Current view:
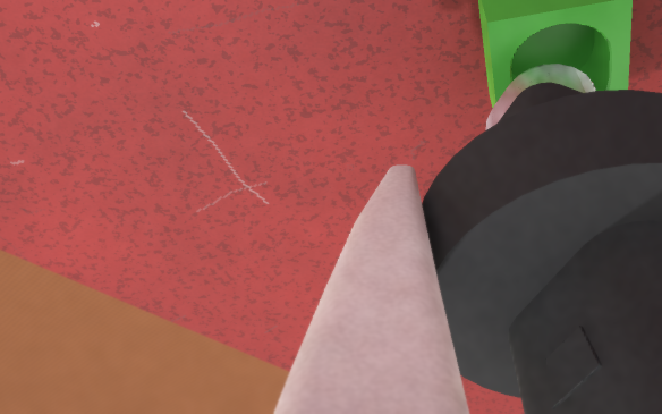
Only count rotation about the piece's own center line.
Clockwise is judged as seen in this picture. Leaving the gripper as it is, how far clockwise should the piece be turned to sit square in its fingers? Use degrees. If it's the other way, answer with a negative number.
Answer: -23
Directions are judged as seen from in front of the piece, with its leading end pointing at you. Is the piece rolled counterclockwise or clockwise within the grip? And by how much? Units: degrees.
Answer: counterclockwise, 23 deg
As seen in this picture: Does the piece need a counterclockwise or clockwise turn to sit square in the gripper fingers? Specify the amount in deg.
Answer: counterclockwise, 23 deg
